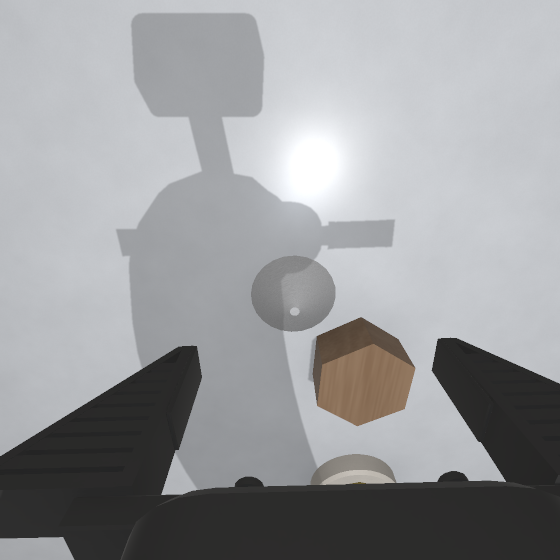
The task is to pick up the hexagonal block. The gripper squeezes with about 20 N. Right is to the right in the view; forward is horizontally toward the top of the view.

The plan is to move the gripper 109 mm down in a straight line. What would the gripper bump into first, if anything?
Nothing
